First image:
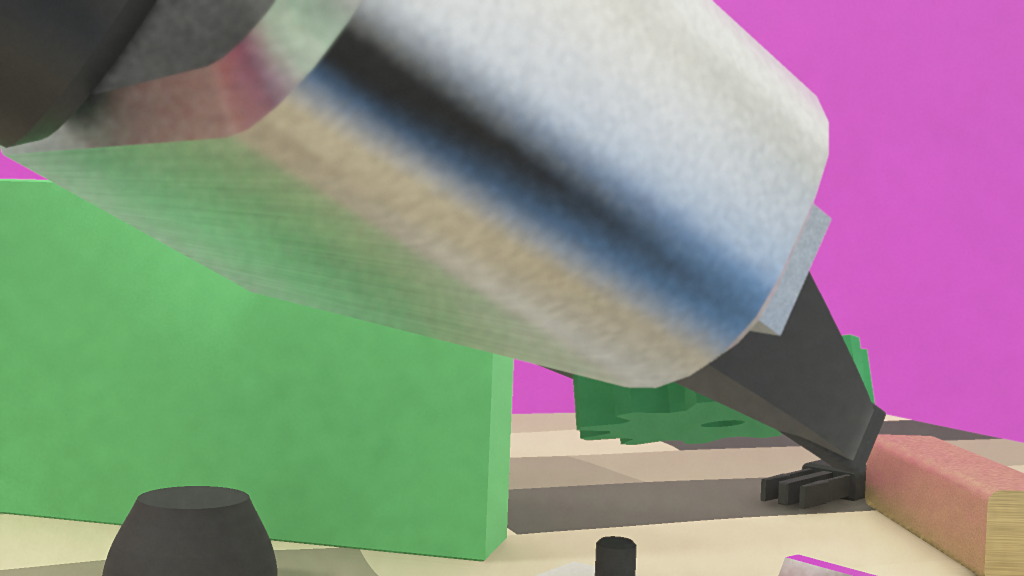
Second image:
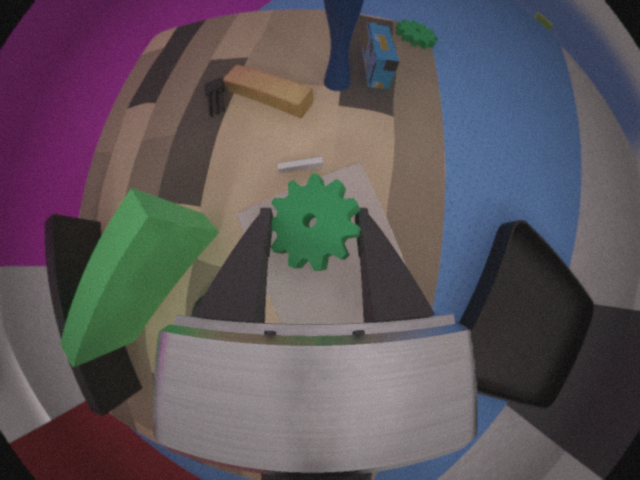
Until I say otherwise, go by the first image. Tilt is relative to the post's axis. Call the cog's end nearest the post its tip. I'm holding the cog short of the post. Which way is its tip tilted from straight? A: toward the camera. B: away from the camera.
A
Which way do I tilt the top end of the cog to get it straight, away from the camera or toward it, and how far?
Toward the camera, 16 degrees
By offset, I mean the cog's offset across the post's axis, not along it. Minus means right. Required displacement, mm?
18.0 mm
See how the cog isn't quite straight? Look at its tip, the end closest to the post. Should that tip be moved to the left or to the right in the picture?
Left
